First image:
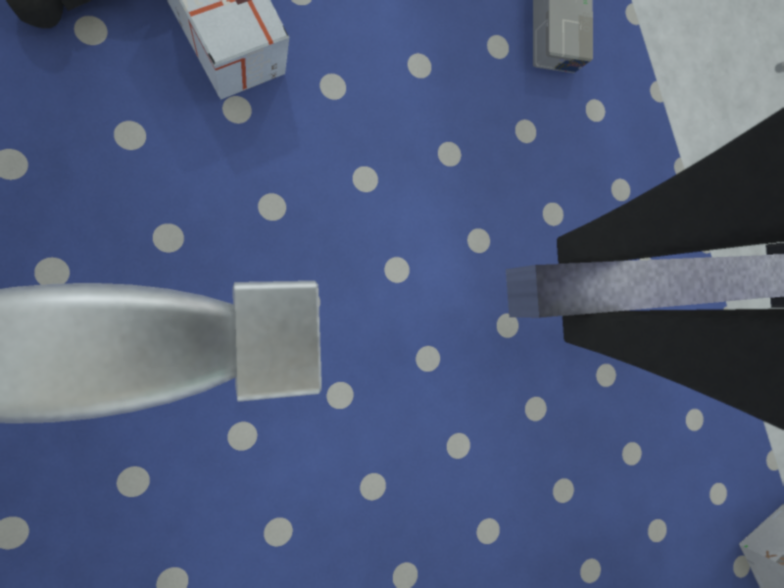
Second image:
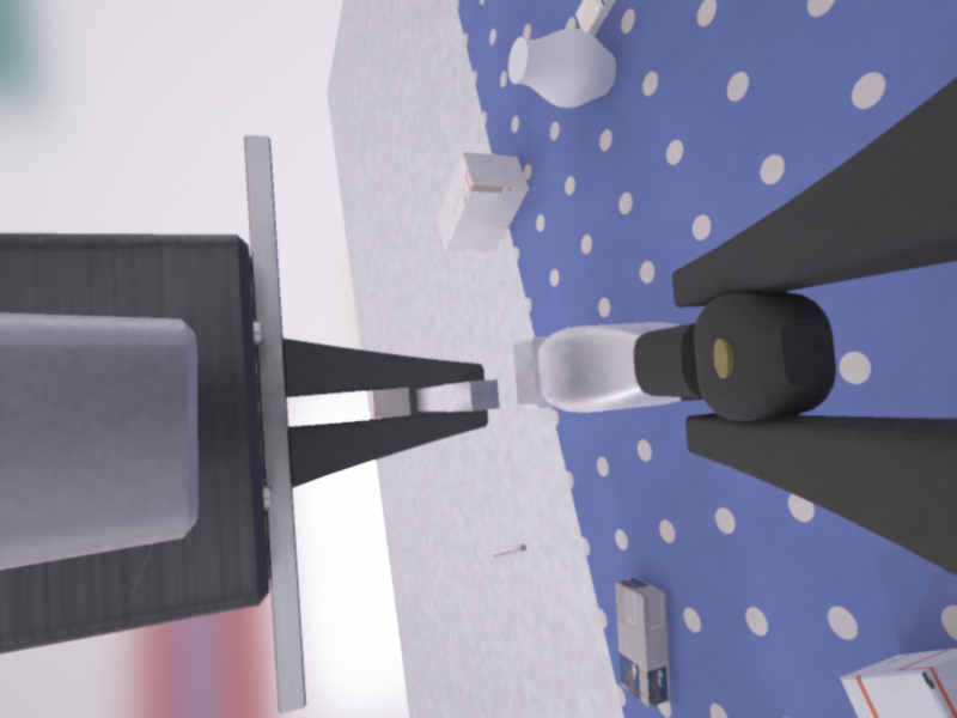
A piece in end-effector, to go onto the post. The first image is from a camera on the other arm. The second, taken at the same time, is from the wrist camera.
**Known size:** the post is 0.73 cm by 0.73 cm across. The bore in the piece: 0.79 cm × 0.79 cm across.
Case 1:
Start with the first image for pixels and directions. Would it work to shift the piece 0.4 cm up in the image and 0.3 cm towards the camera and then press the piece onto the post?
Yes. It's already straight, so go ahead.

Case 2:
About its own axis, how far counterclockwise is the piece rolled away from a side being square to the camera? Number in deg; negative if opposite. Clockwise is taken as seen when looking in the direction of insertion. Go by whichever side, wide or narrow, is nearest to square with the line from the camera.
-3

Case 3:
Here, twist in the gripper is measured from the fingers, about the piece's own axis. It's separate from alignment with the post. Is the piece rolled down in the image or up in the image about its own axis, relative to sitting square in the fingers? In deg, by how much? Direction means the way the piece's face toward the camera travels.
0°
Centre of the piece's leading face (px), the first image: (310, 334)
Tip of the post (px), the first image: (521, 292)
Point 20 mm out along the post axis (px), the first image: (391, 300)
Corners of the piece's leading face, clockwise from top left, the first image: (301, 285), (318, 280), (322, 395), (304, 380)
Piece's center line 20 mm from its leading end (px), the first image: (137, 344)
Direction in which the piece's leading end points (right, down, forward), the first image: [0.95, -0.02, 0.32]
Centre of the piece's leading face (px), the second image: (544, 372)
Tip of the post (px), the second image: (484, 395)
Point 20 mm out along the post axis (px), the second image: (514, 392)
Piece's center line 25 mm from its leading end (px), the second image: (611, 366)
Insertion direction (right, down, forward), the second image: [-0.31, 0.09, 0.95]
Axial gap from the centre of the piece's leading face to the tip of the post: 3.0 cm
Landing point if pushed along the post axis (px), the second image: (494, 379)
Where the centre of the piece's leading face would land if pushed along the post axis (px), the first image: (511, 317)

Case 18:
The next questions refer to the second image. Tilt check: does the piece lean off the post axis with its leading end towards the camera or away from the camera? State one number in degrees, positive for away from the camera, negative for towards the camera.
-1

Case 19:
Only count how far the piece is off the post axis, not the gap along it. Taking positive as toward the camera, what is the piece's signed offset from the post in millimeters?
-3 mm

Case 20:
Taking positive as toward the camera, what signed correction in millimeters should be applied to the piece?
+3 mm

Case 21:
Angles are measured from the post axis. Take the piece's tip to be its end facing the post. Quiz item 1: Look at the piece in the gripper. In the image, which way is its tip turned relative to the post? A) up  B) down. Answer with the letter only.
A

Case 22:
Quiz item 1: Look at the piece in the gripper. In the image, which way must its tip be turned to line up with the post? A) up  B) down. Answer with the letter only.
B
